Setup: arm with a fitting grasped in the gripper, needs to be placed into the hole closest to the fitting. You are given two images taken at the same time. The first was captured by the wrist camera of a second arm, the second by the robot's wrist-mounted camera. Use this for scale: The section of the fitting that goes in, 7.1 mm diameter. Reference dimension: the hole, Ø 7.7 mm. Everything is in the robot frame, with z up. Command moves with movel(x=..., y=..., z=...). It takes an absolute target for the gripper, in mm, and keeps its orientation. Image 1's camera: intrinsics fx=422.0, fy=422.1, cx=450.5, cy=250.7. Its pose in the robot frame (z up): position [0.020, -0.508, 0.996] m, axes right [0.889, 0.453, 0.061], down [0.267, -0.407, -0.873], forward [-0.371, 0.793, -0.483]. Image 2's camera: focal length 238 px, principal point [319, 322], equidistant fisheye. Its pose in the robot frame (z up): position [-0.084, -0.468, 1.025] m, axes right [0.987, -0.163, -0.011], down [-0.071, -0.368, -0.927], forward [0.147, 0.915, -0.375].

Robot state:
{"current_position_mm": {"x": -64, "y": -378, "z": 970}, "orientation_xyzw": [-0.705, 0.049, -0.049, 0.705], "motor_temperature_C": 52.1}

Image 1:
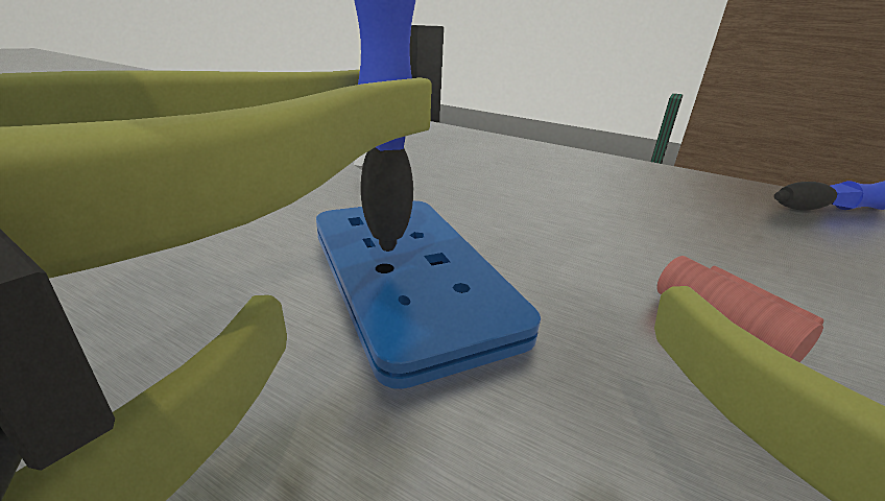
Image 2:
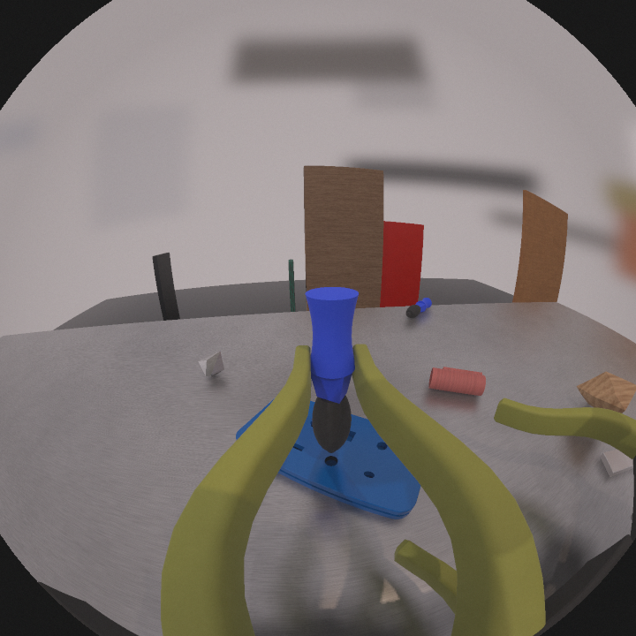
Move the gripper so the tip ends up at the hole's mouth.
movel(x=-64, y=-380, z=962)
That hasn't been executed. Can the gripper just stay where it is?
movel(x=-64, y=-378, z=970)
